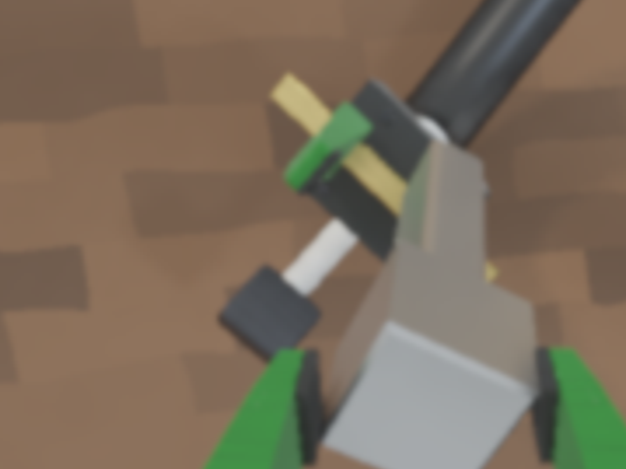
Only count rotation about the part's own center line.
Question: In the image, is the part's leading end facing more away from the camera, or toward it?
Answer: away
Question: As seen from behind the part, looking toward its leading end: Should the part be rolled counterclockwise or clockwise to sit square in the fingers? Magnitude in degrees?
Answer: counterclockwise, 28°
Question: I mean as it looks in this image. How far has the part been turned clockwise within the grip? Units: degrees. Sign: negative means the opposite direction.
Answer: +28
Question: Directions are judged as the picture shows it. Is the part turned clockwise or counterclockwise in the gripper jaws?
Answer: clockwise
